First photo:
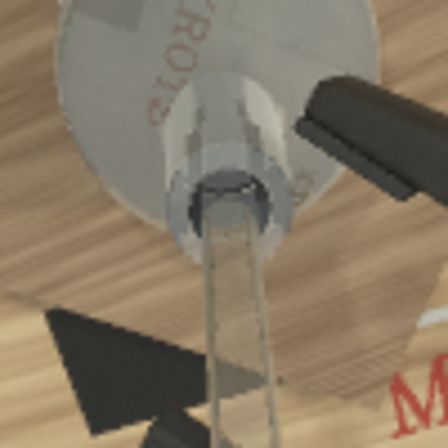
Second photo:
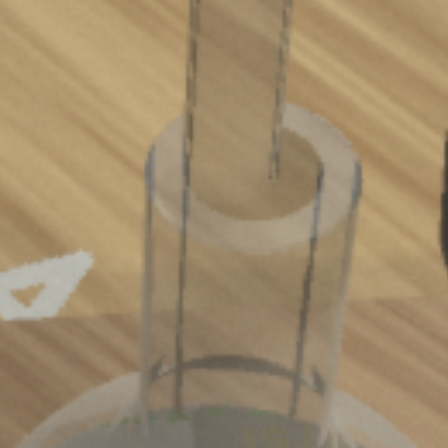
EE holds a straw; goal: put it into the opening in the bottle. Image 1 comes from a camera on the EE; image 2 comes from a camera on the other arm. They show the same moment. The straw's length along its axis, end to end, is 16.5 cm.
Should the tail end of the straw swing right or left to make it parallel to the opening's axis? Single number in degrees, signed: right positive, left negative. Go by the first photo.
0
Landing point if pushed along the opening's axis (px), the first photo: (228, 225)
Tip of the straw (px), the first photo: (228, 228)
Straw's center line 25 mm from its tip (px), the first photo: (234, 304)
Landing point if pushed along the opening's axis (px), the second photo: (229, 176)
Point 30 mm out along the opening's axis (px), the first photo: (237, 301)
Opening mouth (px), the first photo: (229, 210)
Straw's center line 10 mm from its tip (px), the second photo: (236, 79)
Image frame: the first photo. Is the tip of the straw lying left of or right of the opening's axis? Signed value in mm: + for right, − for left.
0
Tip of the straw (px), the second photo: (230, 169)
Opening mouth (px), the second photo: (253, 169)
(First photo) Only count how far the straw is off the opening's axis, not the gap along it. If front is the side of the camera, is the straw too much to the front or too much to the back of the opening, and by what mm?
Too much to the back, 2 mm.
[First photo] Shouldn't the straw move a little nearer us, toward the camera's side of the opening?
Yes
